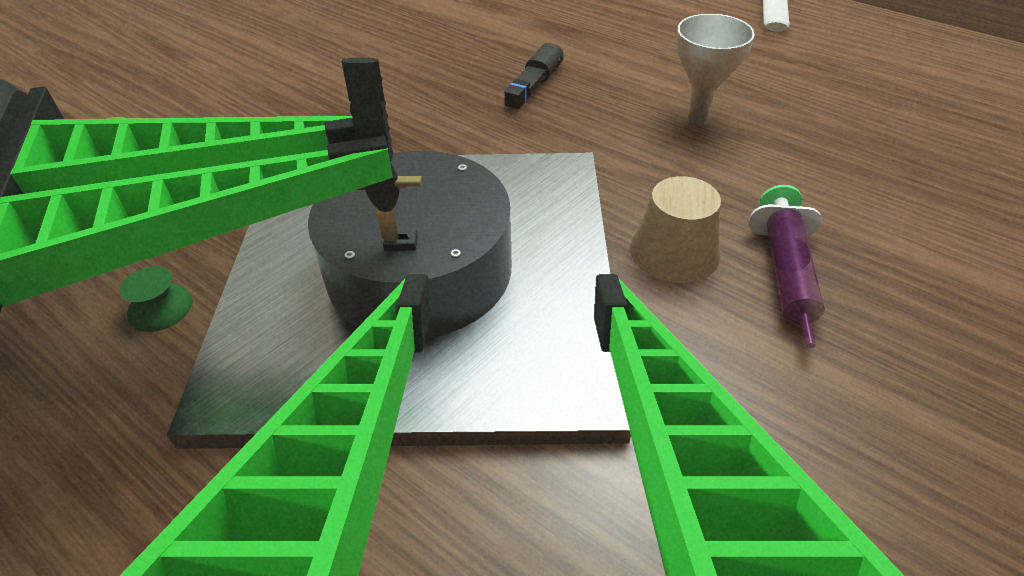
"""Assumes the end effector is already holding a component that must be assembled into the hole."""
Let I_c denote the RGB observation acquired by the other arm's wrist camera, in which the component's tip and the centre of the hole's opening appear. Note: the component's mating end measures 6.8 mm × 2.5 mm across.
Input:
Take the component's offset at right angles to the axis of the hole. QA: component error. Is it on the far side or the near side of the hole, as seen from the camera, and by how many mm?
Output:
Near side, 1.2 mm
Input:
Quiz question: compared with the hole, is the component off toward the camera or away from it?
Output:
Toward it
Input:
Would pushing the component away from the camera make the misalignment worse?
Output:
No
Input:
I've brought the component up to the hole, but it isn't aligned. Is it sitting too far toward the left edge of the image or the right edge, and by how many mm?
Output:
The left edge, 3.6 mm
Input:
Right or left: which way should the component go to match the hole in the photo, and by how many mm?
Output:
Right, 3.6 mm
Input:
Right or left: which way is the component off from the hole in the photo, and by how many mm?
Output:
Left, 3.6 mm
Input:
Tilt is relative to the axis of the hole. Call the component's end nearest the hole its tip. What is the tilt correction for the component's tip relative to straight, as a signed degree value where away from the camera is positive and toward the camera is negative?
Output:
+3°
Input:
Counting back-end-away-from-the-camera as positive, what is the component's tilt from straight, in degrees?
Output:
3 degrees
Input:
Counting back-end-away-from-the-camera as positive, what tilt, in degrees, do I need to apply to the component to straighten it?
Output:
-3 degrees
